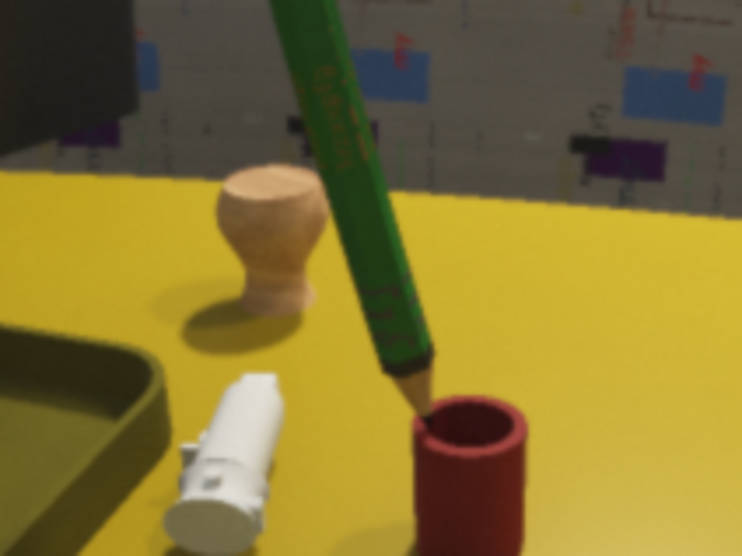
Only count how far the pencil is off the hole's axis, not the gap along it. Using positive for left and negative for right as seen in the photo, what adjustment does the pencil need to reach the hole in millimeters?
-7.3 mm

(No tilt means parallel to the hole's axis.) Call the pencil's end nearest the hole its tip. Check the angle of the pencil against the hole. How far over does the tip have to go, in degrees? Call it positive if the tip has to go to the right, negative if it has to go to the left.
-14.8°
